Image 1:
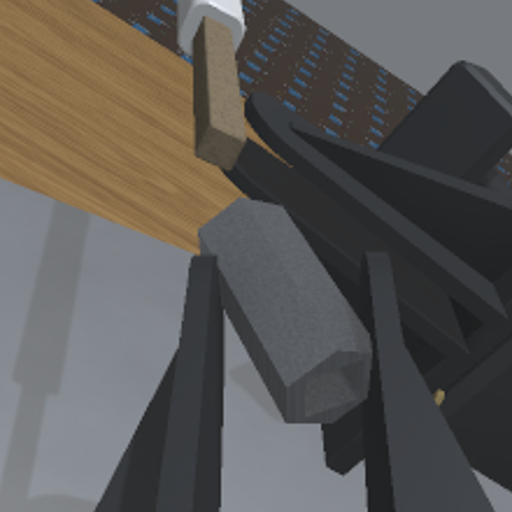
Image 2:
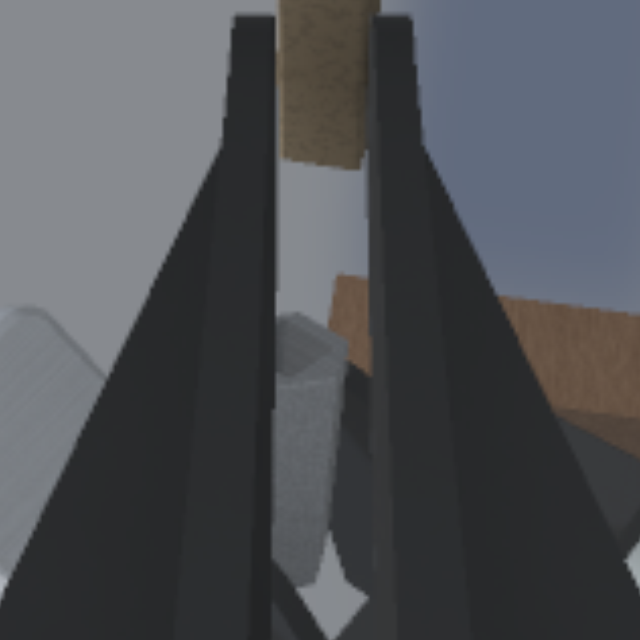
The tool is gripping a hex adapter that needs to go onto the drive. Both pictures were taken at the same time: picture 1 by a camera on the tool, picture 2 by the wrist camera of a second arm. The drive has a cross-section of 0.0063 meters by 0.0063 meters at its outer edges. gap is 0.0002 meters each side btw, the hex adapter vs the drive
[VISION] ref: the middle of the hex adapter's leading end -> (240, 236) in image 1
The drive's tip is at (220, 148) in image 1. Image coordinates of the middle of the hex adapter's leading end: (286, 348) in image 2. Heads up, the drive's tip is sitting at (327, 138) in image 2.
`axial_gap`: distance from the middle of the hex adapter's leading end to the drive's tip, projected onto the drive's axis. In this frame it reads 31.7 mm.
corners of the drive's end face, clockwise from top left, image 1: (212, 126), (243, 141), (228, 169), (197, 156)
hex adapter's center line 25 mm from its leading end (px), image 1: (328, 379)
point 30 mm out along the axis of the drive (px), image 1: (228, 251)
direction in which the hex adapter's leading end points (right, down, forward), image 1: [-0.43, -0.70, 0.57]
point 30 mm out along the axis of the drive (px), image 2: (322, 345)
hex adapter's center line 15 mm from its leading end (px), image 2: (276, 468)
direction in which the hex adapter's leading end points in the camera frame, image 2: [0.09, -0.87, -0.49]
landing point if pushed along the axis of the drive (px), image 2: (283, 130)
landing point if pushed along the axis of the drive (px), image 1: (229, 129)

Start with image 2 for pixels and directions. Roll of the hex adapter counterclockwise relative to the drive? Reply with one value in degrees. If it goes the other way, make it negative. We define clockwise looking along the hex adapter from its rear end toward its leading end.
30

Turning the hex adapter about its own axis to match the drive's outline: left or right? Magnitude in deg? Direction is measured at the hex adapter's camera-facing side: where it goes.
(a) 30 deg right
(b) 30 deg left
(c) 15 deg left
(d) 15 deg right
a

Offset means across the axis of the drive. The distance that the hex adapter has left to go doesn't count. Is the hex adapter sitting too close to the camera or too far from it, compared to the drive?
Too far

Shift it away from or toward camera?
Toward

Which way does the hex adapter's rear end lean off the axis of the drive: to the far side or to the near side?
near side

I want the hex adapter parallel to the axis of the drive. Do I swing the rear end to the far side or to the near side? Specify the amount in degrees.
far side, 21 deg

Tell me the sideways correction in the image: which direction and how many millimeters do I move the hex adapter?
Right, 3.4 mm

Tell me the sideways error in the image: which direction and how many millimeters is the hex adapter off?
Left, 3.4 mm

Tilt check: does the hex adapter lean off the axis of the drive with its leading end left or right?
right

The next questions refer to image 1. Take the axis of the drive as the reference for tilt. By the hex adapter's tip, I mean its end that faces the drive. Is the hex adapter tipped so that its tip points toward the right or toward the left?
Its tip points toward the left.

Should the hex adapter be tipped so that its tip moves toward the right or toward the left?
Its tip should move toward the right.

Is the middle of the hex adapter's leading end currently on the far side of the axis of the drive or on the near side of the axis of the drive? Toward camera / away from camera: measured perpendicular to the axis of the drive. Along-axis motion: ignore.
near side
